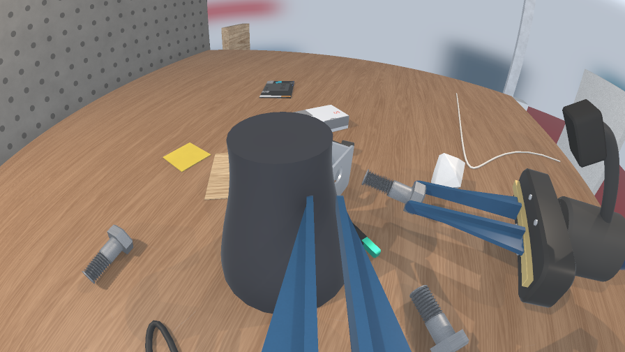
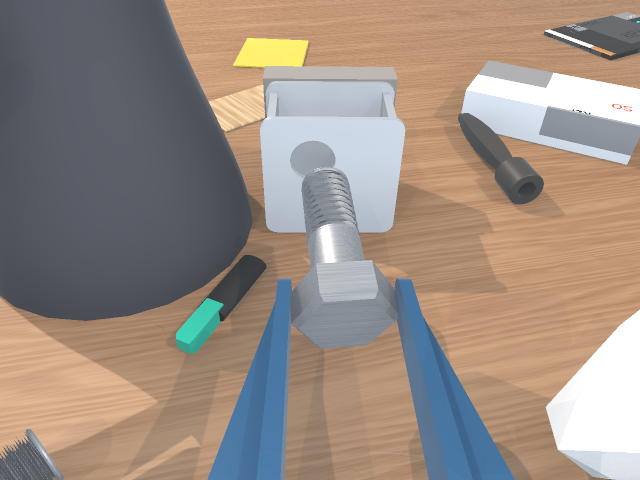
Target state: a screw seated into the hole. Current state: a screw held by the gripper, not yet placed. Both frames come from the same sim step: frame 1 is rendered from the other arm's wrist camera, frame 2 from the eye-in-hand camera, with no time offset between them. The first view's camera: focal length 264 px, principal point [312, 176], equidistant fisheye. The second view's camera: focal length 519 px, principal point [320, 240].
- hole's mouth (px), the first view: [338, 175]
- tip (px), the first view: [364, 176]
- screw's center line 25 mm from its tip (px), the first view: [390, 187]
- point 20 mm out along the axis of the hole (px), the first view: [358, 182]
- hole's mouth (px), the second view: [312, 160]
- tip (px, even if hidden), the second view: [324, 184]
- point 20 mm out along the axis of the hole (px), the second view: [313, 191]
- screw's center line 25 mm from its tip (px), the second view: [333, 240]
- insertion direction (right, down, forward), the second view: [-0.02, -0.64, 0.77]
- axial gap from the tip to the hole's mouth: 23.6 mm
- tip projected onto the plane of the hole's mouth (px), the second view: [323, 148]
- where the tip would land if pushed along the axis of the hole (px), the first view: [340, 168]
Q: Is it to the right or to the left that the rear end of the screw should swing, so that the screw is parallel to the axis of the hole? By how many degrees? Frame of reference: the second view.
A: 5 degrees left
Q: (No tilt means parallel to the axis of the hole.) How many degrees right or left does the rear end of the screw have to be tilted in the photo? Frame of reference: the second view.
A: 5° left.
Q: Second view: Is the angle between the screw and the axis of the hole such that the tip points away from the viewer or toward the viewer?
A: toward
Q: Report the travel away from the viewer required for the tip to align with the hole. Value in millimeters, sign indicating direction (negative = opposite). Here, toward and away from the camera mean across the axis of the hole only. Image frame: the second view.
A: 5.3
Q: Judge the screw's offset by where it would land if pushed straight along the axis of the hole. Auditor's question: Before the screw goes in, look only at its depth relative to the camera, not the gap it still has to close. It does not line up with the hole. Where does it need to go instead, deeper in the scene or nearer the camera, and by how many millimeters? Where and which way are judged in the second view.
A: Deeper in the scene, 5.3 mm
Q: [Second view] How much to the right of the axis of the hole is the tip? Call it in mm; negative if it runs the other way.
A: 4.0
